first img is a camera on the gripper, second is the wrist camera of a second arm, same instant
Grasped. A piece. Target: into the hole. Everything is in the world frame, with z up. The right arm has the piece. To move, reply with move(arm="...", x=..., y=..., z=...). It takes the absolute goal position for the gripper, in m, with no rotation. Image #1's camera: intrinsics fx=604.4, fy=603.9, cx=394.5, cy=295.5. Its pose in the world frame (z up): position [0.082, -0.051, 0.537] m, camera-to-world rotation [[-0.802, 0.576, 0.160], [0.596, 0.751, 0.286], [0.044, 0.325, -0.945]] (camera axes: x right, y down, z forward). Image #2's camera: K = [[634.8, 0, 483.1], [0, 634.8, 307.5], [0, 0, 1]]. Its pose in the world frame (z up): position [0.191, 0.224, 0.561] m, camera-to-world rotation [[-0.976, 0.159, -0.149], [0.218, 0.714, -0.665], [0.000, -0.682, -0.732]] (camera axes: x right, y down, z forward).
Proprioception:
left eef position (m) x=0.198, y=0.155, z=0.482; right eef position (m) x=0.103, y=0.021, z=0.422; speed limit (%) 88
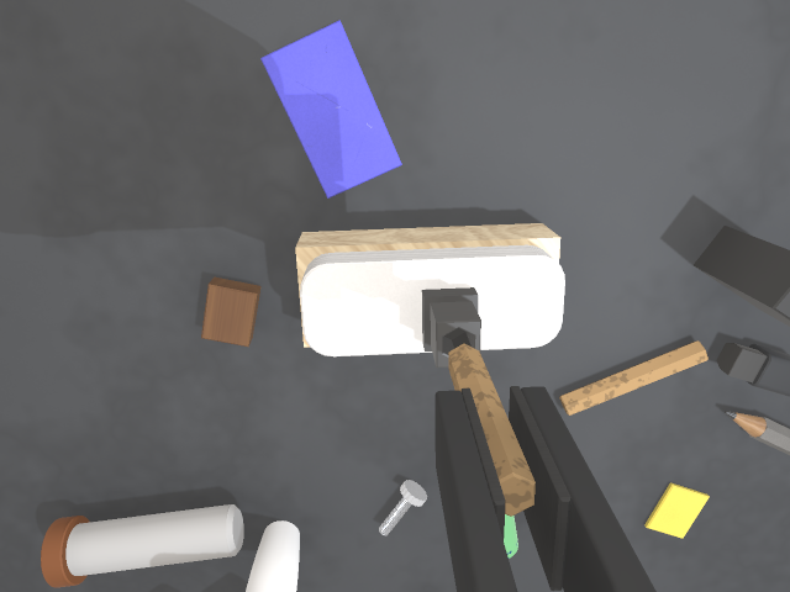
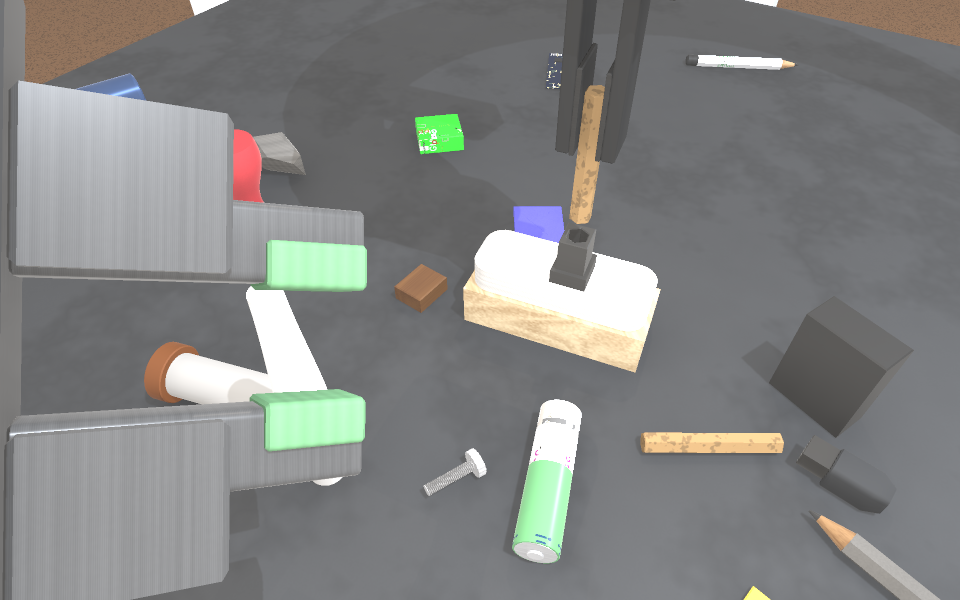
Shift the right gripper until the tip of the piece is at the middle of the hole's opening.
move(arm="right", x=0.103, y=0.021, z=0.412)
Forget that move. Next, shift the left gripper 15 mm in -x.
move(arm="left", x=0.183, y=0.155, z=0.482)
